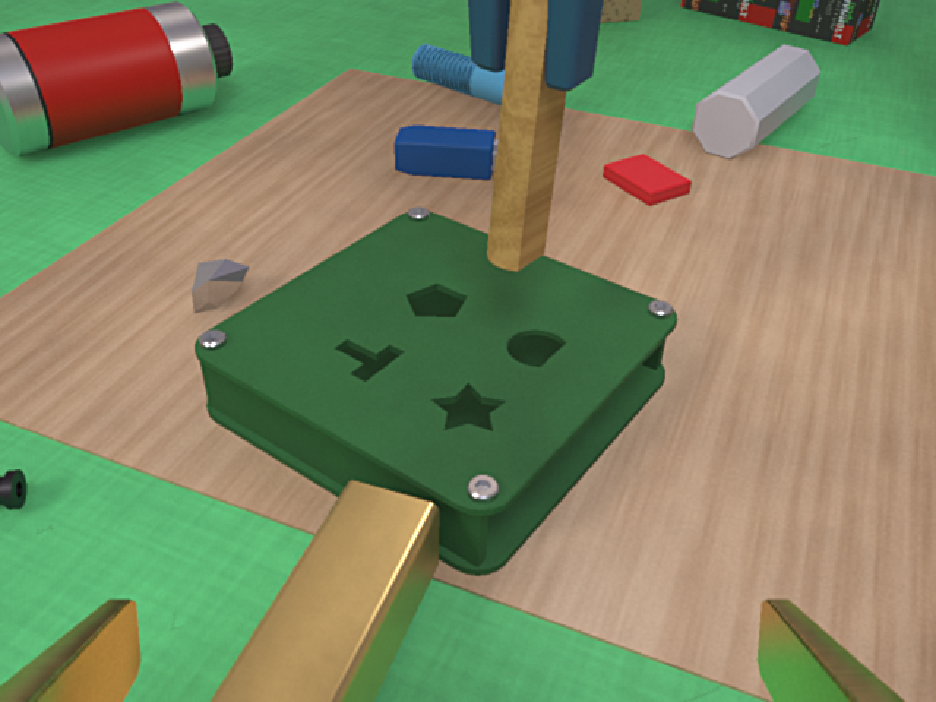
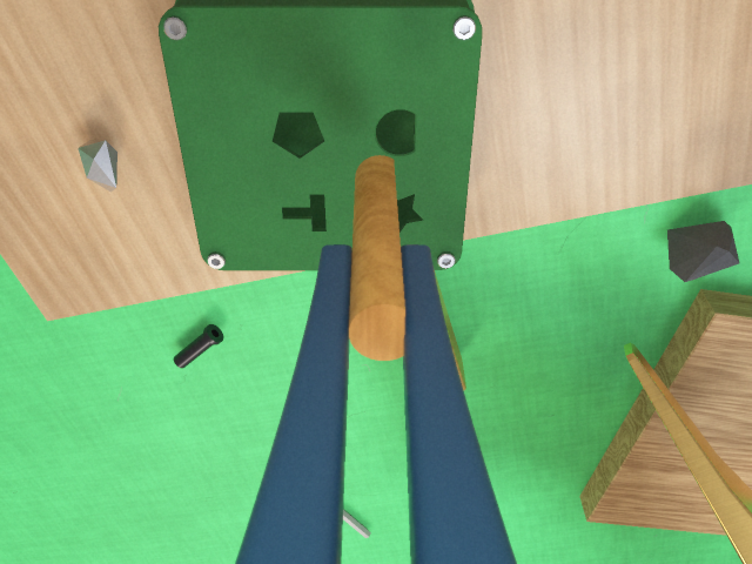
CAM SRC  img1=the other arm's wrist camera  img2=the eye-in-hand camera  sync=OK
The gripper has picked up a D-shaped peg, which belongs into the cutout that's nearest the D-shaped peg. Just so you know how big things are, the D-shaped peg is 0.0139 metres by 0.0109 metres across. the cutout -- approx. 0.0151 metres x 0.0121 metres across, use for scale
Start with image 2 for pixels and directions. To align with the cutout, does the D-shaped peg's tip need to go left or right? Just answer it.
Right
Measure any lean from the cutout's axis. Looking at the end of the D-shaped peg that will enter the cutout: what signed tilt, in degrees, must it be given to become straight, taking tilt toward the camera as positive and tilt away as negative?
4°
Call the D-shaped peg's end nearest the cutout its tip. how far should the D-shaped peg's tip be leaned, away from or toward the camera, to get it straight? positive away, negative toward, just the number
-4°
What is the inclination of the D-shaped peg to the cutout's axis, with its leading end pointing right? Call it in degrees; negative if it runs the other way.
0
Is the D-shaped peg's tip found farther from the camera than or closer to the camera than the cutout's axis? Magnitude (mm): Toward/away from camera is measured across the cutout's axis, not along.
Farther, 2 mm
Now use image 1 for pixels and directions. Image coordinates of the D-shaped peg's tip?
(516, 256)
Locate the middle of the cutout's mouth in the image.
(537, 346)
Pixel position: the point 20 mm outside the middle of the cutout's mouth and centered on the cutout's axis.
(544, 278)
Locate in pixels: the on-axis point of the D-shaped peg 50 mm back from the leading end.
(543, 35)
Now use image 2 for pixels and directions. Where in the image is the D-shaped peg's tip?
(379, 178)
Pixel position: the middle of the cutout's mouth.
(399, 133)
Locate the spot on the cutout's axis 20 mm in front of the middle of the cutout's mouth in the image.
(402, 163)
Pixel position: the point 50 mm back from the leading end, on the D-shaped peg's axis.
(382, 273)
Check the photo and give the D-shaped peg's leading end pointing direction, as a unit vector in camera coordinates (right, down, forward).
[-0.01, -0.55, 0.84]
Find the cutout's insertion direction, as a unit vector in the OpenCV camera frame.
[0.00, -0.61, 0.79]
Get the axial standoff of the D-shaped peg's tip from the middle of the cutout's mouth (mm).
25 mm
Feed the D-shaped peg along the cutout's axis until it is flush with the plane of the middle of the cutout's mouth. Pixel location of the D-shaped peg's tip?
(379, 139)
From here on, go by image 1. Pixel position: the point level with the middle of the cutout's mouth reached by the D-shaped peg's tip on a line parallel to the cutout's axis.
(510, 341)
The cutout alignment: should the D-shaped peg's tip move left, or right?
Right
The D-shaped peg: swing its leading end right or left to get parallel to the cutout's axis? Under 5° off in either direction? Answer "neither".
neither
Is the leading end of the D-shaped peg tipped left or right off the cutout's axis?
Left
